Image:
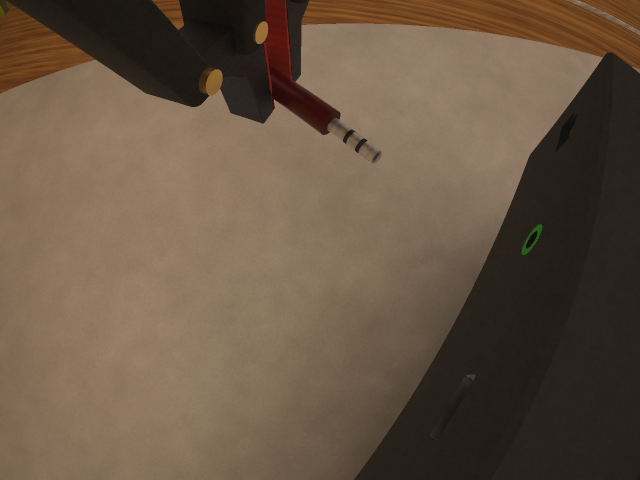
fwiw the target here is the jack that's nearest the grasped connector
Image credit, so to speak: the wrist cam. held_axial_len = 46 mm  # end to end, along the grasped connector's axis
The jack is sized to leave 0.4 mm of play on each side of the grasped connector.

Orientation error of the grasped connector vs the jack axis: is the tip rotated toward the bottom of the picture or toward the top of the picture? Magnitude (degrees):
8° down
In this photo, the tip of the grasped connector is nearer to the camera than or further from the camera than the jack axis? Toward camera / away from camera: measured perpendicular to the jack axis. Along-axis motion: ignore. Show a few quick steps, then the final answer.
Tip at (378, 158), jack at (531, 239)
Gap along the axis ≈ 36.3 mm
Pushed straight in, it lands at (521, 248)
Its miss has a component of 4.6 px further from the camera
Scale that way ≈ 1.31 px/mm
Offset = 4.6 / 1.31 = 3.5 mm
So: further
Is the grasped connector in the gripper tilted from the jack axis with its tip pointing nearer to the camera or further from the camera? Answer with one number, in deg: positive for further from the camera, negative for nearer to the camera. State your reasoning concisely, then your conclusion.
Tip at (378, 158)
30 mm back along its center line: (282, 89)
If it were straight, that would be at (269, 101)
The difference has a component of 5.3 px further from the camera
At about 2.01 px/mm, that's 5.3 / 2.01 = 2.6 mm
Its back end leans asin(2.6 / 30) = 5° that way, so its tip points nearer to the camera
So: -5
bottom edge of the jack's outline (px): (526, 248)
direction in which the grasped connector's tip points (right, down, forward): [0.72, 0.65, -0.25]
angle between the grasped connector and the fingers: 89°
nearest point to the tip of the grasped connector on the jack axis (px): (381, 146)
